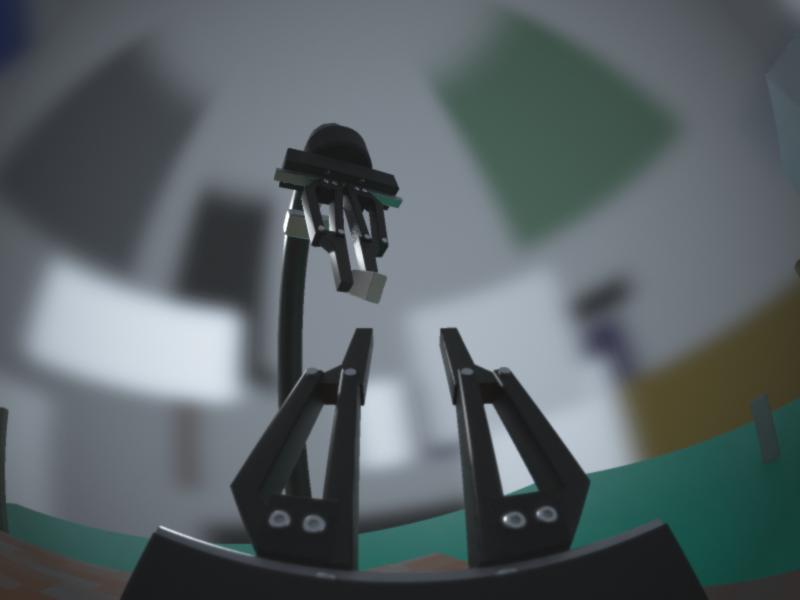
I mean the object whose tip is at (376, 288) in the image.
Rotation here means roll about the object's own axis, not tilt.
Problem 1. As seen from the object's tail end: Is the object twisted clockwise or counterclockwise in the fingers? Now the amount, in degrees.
Counterclockwise, 10°

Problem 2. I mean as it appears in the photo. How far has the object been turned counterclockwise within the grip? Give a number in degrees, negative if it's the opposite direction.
-10

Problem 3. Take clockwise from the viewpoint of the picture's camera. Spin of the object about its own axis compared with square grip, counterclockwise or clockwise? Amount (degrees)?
Clockwise, 10°

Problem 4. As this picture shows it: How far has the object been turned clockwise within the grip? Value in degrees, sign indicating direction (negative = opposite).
10
